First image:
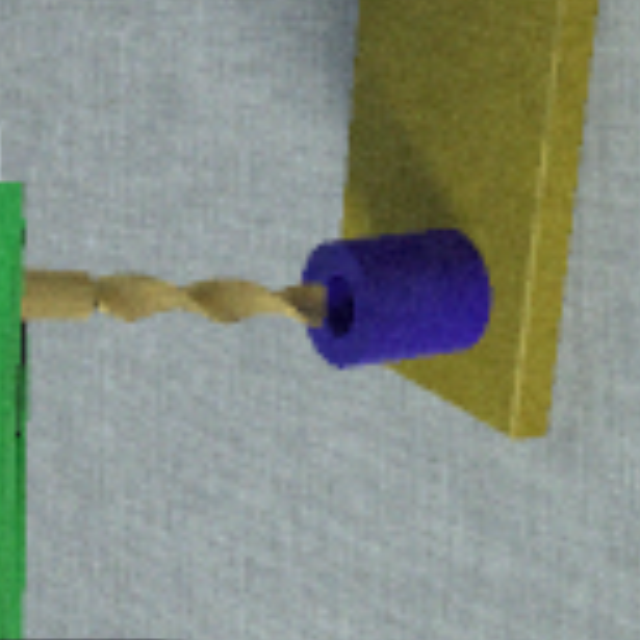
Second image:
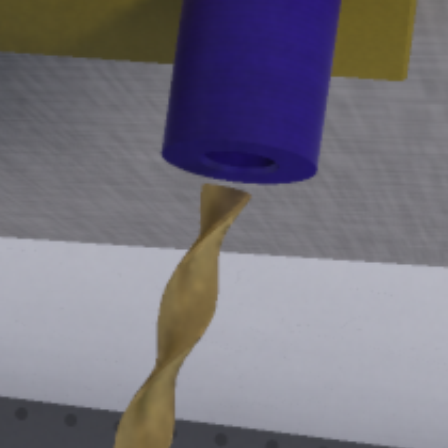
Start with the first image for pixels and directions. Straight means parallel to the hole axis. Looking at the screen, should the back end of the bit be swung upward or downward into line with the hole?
downward

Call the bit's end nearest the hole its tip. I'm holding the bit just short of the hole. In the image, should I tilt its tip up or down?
Up

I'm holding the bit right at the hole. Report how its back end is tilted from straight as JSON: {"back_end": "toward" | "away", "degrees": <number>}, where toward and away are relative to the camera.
{"back_end": "toward", "degrees": 8}

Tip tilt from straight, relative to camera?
8° away from the camera.

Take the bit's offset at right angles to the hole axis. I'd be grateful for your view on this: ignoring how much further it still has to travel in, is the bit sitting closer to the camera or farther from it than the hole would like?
closer

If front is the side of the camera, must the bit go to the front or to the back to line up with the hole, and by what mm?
To the back, 1.3 mm.

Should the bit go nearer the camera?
No
